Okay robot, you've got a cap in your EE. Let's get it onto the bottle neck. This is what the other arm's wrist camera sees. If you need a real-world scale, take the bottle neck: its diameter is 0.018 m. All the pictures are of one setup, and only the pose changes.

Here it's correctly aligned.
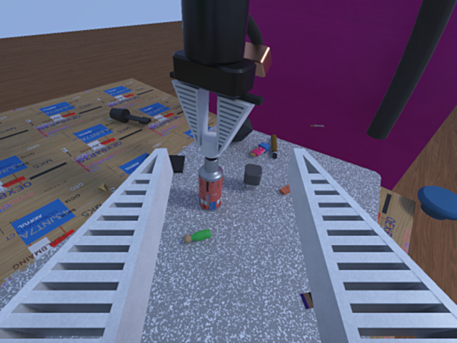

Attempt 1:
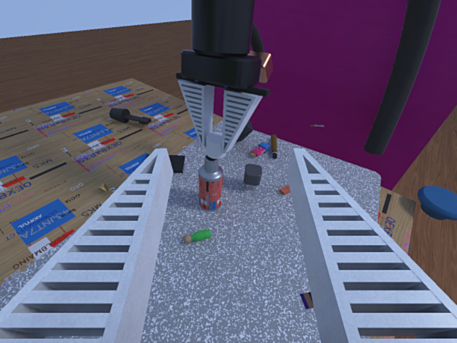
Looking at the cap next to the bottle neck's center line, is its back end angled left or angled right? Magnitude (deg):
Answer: right, 1°
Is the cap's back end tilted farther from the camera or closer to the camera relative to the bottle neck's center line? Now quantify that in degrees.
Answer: closer, 1°
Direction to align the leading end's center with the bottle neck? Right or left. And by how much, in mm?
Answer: left, 5.2 mm
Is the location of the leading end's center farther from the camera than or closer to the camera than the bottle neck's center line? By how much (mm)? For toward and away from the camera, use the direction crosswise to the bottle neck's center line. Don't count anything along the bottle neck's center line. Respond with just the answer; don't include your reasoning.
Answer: closer, 3.3 mm
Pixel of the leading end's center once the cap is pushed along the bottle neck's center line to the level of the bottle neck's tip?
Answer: (215, 158)
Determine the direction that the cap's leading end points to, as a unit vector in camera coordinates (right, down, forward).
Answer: [-0.09, 0.75, 0.66]

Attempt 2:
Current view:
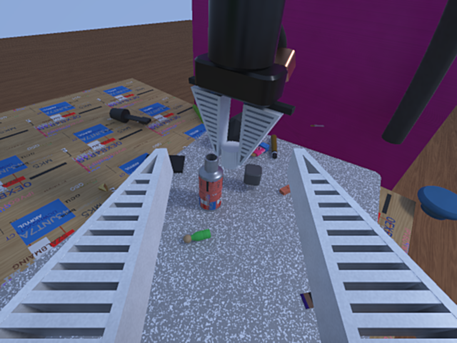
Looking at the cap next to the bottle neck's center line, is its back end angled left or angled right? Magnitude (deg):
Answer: left, 5°
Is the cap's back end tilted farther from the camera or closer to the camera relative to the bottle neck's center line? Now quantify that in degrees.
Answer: farther, 3°
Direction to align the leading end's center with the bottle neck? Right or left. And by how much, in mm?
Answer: left, 25.3 mm
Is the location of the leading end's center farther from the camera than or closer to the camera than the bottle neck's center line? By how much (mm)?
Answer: closer, 24.0 mm
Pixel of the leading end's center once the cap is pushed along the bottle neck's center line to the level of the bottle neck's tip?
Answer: (231, 170)
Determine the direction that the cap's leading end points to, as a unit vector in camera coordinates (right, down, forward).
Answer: [0.01, 0.79, 0.61]

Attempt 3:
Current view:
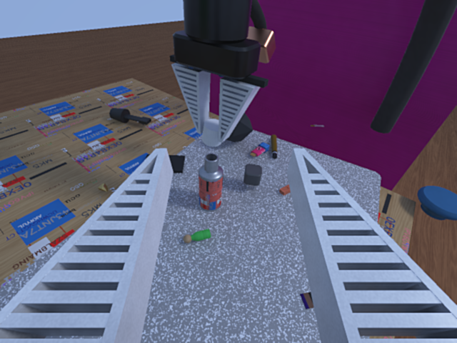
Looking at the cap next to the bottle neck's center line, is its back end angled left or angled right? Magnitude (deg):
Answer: right, 7°
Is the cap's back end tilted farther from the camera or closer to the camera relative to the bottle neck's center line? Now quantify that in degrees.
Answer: closer, 5°
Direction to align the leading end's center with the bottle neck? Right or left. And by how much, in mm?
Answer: right, 0.3 mm
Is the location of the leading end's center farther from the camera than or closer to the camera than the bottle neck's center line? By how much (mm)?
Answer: farther, 2.2 mm
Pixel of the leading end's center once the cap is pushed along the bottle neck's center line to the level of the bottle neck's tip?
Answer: (211, 156)
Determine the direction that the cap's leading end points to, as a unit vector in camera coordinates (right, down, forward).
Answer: [-0.20, 0.68, 0.70]

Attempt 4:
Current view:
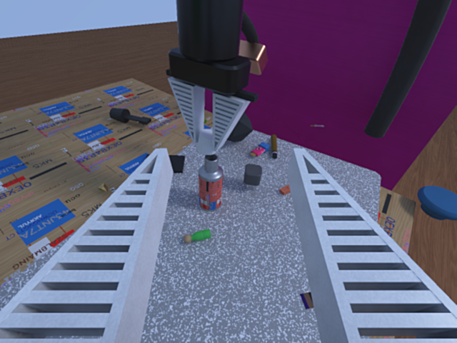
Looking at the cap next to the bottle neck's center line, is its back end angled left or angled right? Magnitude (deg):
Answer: right, 9°
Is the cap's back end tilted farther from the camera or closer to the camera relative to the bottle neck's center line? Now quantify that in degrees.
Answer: farther, 3°
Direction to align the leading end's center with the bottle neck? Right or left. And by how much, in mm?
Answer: right, 6.3 mm
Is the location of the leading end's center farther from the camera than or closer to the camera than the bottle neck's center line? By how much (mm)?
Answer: farther, 4.8 mm
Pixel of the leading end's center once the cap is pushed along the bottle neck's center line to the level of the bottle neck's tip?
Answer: (206, 154)
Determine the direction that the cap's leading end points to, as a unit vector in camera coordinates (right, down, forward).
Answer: [-0.22, 0.77, 0.59]

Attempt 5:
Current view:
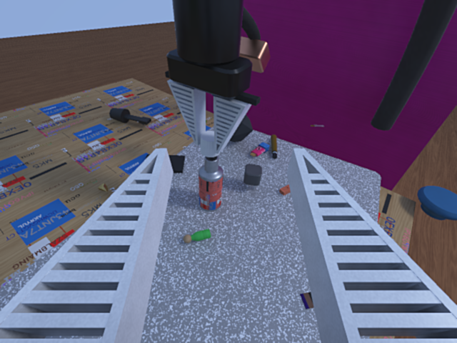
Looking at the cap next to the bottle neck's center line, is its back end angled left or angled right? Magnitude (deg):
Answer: 0°
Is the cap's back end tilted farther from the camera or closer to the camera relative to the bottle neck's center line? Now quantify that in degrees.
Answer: 0°
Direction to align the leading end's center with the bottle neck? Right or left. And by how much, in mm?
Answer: right, 1.9 mm
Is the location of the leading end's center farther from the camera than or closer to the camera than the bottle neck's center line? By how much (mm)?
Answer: closer, 0.6 mm
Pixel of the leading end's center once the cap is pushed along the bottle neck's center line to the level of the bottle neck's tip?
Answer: (210, 157)
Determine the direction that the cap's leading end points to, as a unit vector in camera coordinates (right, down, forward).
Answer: [-0.07, 0.76, 0.65]

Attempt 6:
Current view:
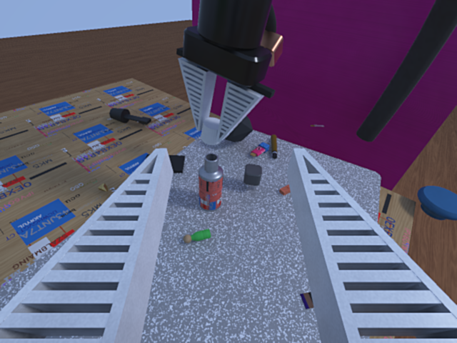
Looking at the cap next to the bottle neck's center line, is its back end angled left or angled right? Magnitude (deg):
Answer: right, 7°
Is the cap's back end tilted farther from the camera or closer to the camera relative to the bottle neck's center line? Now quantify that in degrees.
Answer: closer, 4°
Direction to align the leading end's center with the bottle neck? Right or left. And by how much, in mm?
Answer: right, 1.5 mm
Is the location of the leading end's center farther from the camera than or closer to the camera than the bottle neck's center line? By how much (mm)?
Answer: farther, 3.9 mm
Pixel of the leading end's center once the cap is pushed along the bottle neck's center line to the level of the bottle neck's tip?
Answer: (210, 155)
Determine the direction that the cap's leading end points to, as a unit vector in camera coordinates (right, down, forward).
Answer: [-0.20, 0.69, 0.69]

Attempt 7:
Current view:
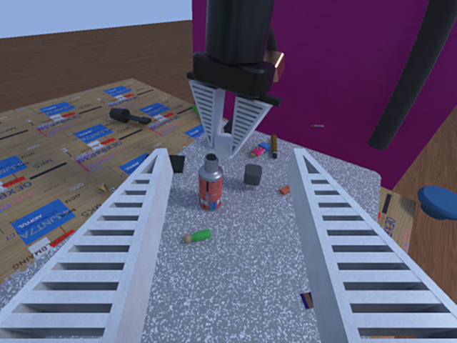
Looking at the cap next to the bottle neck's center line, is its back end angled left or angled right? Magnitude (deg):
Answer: left, 5°
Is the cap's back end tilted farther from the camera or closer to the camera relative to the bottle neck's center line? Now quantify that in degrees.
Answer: closer, 6°
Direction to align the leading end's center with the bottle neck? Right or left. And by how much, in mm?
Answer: left, 16.4 mm
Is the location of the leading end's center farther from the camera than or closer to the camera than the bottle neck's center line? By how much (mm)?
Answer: closer, 0.1 mm
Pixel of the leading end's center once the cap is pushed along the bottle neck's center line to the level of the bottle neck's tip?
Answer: (224, 157)
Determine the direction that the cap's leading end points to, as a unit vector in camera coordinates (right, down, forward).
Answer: [0.01, 0.68, 0.73]
